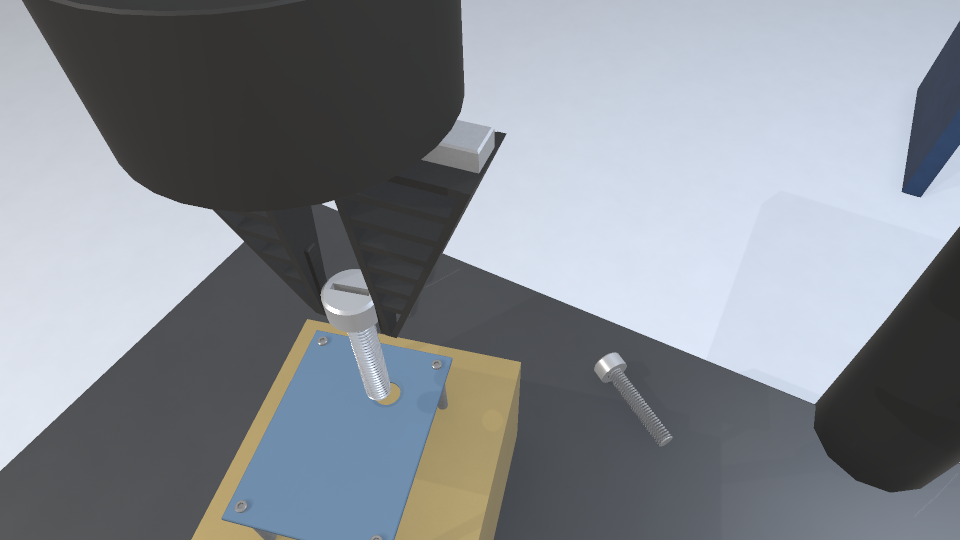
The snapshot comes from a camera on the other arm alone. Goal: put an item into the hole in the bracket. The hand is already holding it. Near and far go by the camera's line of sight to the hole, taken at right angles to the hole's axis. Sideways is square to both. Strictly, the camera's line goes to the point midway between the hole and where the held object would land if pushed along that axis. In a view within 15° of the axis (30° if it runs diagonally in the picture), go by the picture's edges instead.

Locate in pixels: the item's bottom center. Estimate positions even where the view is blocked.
(378, 390)
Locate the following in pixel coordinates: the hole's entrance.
(386, 391)
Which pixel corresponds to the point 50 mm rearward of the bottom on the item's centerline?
(357, 313)
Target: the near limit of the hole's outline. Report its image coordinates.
(390, 402)
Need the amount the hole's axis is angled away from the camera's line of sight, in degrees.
29.9°
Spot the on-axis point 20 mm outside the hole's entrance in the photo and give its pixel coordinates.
(379, 367)
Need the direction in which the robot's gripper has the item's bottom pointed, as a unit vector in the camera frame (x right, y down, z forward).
[0.01, 0.65, 0.76]
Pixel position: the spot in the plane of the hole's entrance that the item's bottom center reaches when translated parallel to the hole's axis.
(384, 406)
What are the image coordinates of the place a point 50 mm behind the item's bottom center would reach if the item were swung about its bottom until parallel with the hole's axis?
(355, 316)
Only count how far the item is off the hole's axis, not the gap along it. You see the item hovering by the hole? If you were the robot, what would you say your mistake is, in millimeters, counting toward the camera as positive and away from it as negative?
+6 mm
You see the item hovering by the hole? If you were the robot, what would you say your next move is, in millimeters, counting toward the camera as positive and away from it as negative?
-6 mm
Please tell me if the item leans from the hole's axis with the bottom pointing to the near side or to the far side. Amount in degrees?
Near side, 1.2°
